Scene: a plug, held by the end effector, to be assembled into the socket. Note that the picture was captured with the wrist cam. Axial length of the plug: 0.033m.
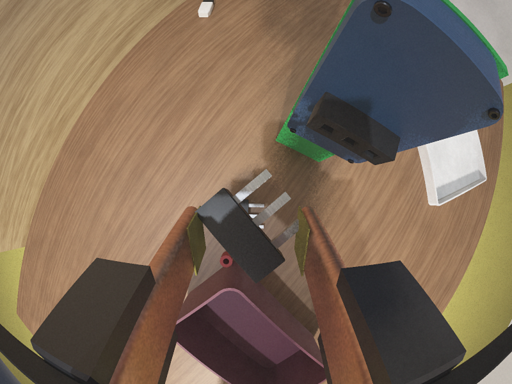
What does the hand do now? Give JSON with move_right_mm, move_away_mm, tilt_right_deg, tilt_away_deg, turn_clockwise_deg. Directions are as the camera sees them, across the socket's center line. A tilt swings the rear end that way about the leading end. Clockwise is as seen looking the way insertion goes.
{"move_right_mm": 16.4, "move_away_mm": 4.5, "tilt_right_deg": 24, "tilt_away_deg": 6, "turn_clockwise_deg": 3}
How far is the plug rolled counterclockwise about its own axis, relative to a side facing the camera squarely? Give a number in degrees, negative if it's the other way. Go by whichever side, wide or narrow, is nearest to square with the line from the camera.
-4
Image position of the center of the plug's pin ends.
(287, 195)
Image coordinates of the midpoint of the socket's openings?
(350, 142)
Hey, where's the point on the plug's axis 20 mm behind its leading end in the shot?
(250, 226)
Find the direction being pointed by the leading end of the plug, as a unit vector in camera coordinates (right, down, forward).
[0.77, -0.64, 0.03]
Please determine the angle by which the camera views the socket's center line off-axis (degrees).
66
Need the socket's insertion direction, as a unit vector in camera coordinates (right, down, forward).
[0.42, -0.91, 0.03]
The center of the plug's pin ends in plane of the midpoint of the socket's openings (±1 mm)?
No
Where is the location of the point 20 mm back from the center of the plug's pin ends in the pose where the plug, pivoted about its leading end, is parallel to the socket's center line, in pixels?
(267, 239)
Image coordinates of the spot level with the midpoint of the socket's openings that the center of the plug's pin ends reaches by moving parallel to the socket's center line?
(318, 124)
